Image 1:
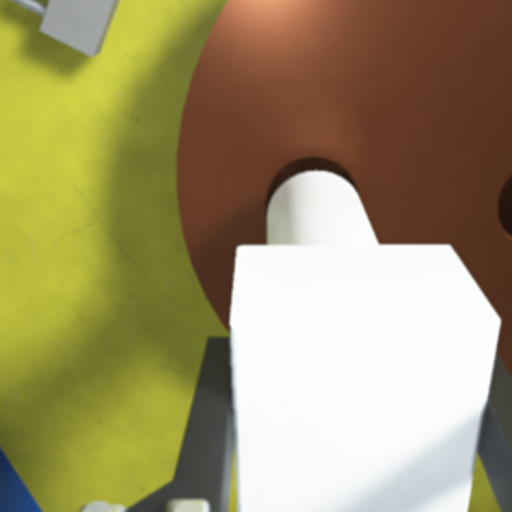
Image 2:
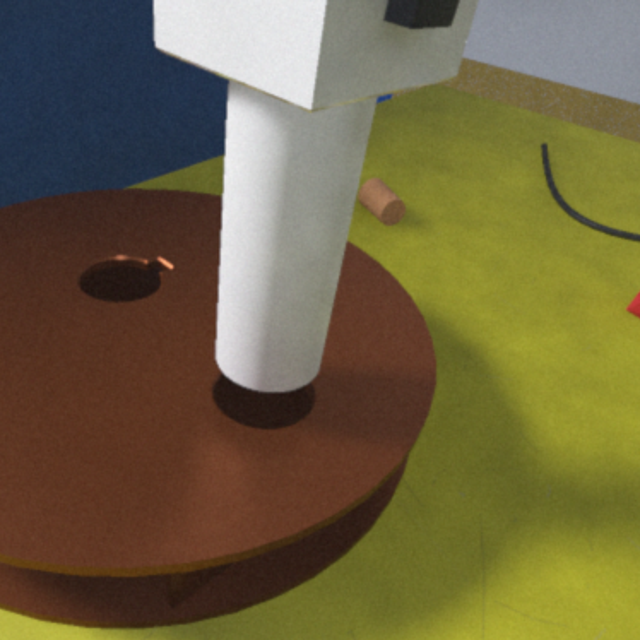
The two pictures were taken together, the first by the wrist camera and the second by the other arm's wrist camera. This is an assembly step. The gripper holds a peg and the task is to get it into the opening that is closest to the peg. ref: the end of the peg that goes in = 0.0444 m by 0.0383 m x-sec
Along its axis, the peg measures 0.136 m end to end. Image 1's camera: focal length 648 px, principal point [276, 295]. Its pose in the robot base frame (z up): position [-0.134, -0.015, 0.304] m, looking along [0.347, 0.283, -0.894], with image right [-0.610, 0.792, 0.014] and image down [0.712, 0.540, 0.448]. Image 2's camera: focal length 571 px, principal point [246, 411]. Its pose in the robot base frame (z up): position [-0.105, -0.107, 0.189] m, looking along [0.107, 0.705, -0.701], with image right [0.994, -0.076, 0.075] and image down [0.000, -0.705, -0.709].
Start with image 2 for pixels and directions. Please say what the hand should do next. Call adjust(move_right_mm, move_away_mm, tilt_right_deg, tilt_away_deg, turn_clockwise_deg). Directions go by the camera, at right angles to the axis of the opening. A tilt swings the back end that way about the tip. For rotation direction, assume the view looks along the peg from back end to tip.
adjust(0.0, -0.1, 0, 0, 0)
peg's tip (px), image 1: [314, 217]
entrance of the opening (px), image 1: [311, 203]
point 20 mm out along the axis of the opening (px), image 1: [315, 220]
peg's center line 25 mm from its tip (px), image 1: [319, 241]
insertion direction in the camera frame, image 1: [-0.01, -0.45, 0.89]
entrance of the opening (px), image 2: [263, 391]
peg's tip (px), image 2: [268, 356]
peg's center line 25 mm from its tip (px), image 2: [275, 299]
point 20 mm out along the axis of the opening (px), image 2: [269, 351]
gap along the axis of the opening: 17 mm
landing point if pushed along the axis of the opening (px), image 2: [263, 391]
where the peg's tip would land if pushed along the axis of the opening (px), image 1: [312, 203]
